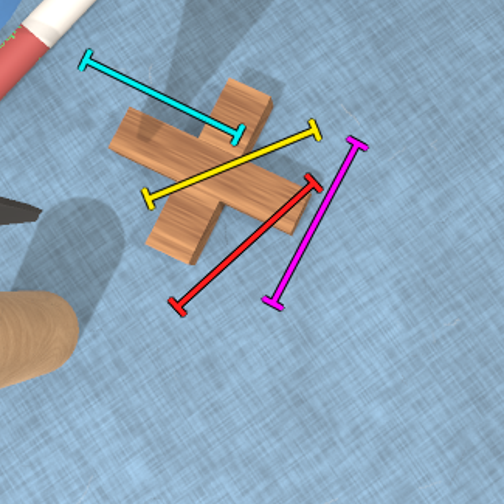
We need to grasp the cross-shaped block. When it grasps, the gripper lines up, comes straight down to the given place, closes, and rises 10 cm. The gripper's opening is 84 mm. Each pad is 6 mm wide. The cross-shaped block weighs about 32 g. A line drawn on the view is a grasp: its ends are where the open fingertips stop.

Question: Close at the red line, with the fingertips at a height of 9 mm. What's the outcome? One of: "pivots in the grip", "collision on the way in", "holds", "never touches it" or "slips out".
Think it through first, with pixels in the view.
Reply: Open fingertips: (177, 307) and (313, 182)
Way in: clear.
The fingers overlap it by 6 mm from their tips.
Width at the pads: 21 mm
Once gripped, the pads press on it head-on.
Weight: about 32 g
Center of mass: (212, 172), 39 mm horizontally from the middle of where it's gripped
The pads can hold that.
Answer: holds
